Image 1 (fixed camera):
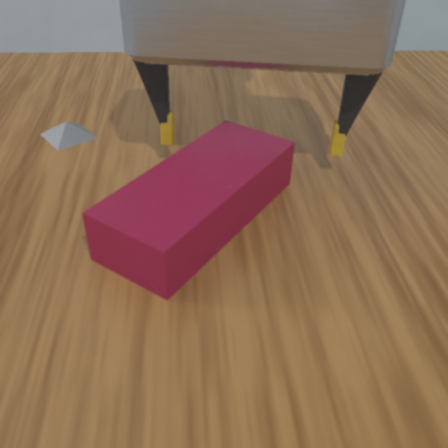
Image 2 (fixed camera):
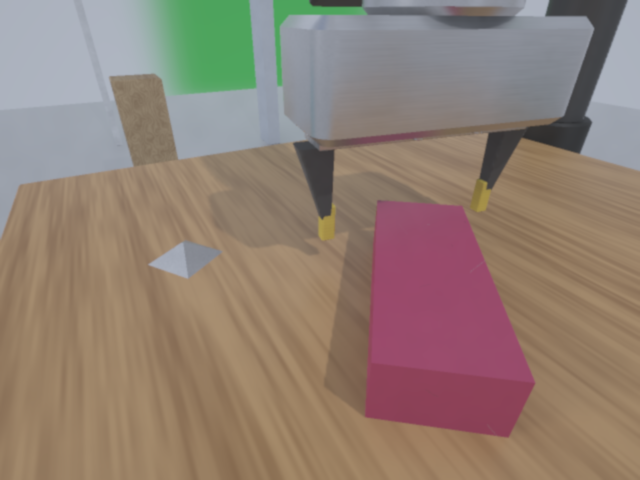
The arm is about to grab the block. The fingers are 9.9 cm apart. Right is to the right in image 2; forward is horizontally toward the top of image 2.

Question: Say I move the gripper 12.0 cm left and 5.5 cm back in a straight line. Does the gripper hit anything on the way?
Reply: Yes.
